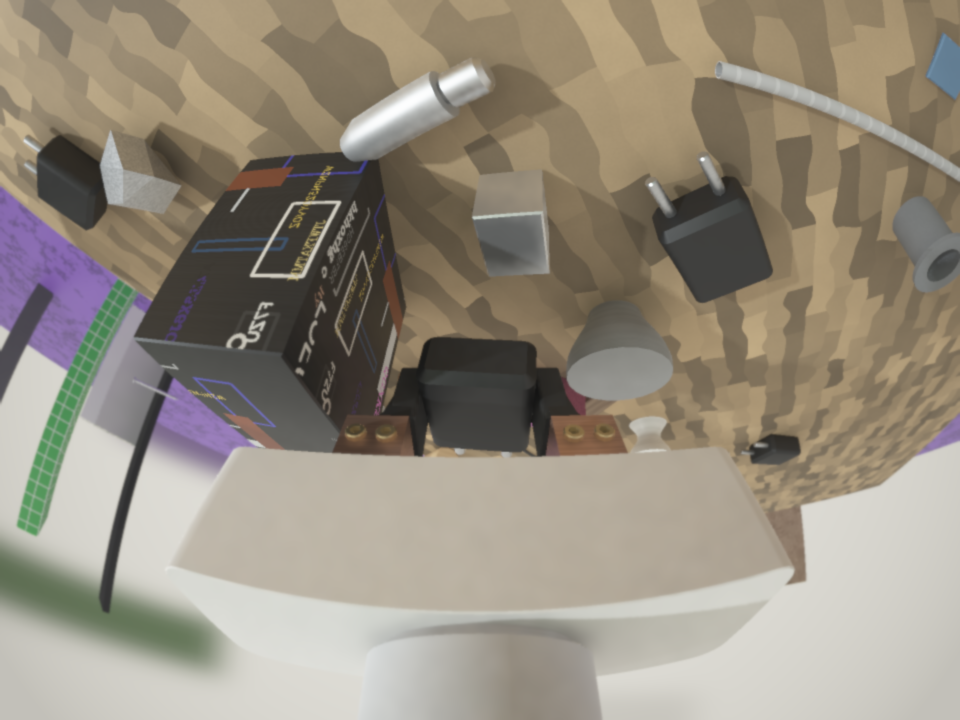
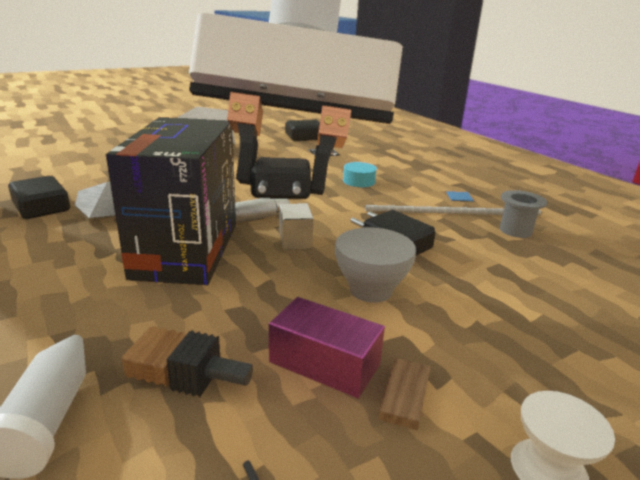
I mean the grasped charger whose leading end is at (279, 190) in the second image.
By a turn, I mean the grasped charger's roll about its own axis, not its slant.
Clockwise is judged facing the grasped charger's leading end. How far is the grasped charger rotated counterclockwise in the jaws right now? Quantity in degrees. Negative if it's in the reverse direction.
6
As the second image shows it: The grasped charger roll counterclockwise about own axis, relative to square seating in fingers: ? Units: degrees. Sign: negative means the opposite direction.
6
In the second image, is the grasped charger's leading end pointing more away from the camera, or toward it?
Toward
